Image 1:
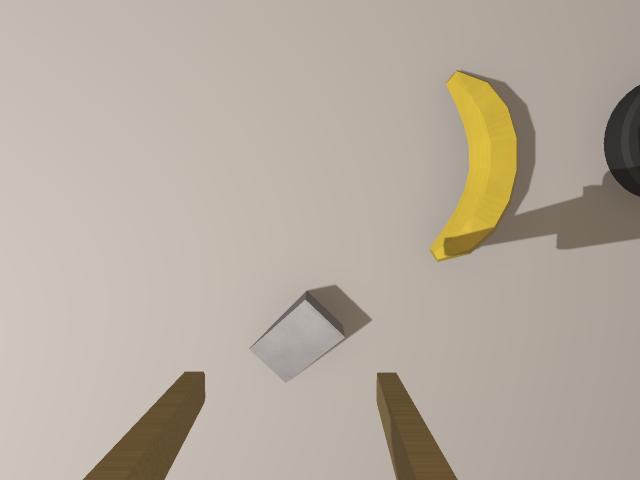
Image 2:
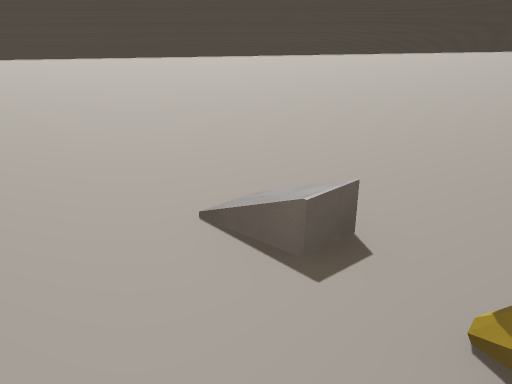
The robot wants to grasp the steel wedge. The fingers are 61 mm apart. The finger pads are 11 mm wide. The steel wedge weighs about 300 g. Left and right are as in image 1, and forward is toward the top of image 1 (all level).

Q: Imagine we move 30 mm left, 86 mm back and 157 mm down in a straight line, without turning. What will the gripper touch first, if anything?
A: Nothing
